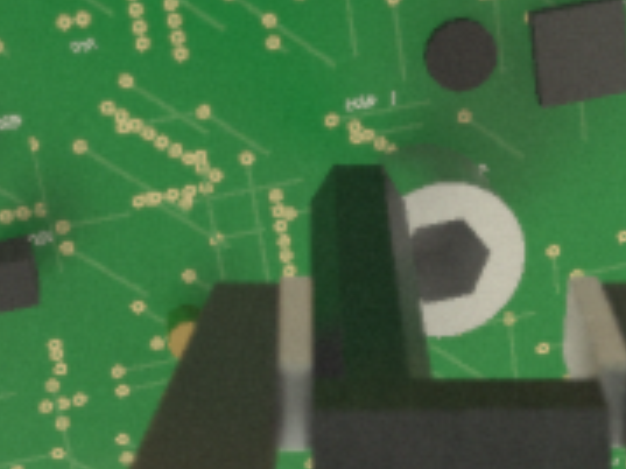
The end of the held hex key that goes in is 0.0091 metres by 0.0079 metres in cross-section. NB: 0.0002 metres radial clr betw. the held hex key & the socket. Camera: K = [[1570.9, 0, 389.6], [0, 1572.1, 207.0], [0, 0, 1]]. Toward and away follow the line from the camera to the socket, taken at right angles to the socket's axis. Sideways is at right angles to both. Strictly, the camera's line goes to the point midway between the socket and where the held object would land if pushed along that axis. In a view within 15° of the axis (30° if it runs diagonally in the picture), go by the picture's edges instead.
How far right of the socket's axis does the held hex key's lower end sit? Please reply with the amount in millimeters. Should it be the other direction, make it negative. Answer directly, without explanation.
-4.5

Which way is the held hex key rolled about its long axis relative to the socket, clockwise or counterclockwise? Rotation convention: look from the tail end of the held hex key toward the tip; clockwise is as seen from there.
clockwise

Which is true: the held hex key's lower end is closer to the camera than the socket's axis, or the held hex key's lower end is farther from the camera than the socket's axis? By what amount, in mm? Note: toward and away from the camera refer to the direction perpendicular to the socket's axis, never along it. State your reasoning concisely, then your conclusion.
Tip at (357, 200), socket at (444, 261)
Gap along the axis ≈ 0.7 mm
Pushed straight in, it lands at (355, 197)
Its miss has a component of 98.6 px closer to the camera
Scale that way ≈ 9.35 px/mm
Offset = 98.6 / 9.35 = 10.5 mm
Final answer: closer, 10.5 mm
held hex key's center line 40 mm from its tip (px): (374, 411)
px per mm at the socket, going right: 10.2
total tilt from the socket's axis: 9 degrees
